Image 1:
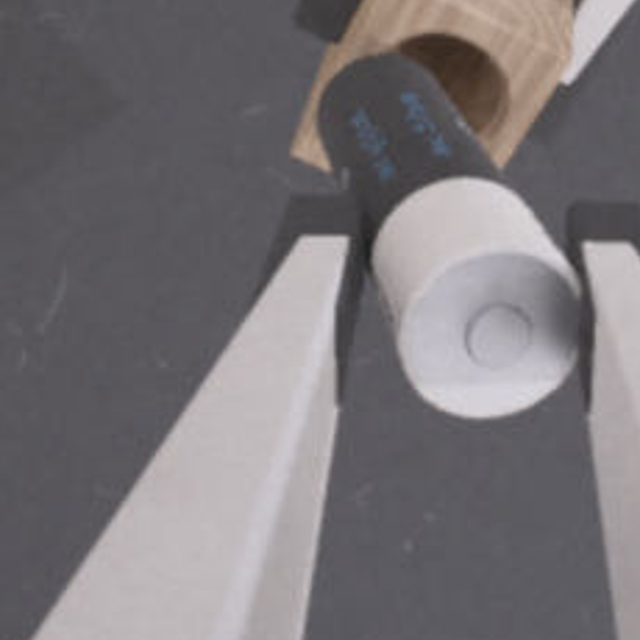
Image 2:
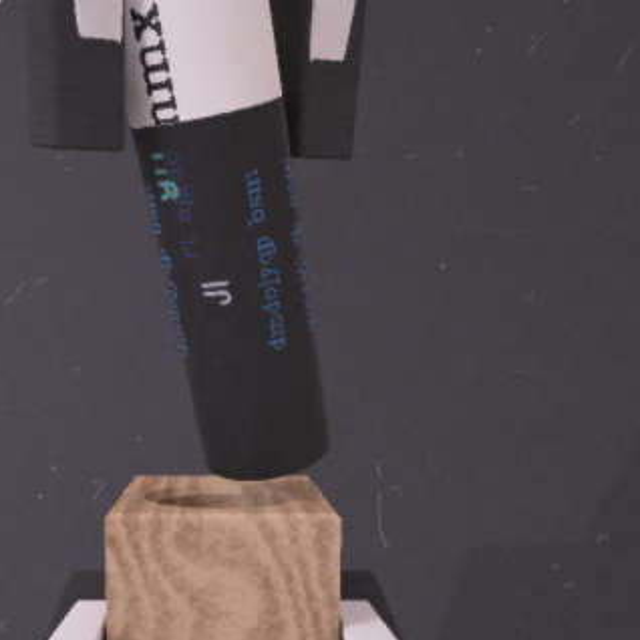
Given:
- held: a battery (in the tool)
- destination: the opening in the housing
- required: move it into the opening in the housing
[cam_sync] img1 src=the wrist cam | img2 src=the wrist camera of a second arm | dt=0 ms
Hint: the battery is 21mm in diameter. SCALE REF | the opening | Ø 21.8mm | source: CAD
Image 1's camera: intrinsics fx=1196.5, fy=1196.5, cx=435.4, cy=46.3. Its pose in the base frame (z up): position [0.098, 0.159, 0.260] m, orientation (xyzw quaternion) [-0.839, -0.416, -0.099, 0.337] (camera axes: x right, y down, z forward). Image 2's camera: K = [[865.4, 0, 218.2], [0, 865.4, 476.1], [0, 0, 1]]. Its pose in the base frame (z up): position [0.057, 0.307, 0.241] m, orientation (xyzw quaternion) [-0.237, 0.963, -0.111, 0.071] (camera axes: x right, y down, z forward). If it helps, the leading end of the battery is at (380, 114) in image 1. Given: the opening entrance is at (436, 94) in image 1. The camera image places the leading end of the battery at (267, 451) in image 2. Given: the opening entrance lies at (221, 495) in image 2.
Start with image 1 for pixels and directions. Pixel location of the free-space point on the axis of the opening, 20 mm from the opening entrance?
(423, 163)
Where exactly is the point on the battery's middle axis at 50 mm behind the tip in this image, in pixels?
(452, 250)
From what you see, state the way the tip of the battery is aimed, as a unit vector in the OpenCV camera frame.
[-0.22, -0.28, 0.93]
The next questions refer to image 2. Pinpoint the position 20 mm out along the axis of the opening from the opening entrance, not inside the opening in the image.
(221, 369)
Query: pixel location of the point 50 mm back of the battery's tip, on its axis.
(208, 128)
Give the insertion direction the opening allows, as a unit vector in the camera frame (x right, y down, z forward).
[0.00, 0.99, 0.13]
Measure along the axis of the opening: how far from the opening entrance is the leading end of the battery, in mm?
6.7 mm
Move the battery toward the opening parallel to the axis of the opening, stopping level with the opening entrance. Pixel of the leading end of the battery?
(267, 492)
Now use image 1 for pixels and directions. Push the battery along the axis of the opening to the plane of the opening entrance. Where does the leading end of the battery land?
(385, 93)
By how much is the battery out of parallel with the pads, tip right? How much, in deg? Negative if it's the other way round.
-14
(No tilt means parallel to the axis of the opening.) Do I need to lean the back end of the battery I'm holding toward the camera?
No.
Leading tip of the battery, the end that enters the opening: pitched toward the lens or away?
Away
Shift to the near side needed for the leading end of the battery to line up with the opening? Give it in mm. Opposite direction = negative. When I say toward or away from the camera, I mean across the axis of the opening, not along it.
1.8
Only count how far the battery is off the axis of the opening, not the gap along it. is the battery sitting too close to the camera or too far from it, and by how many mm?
too far from the camera, 1.8 mm
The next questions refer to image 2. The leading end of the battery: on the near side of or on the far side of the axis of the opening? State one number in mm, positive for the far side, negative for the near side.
4.2
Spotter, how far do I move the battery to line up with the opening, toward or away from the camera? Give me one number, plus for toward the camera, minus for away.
+4.2 mm
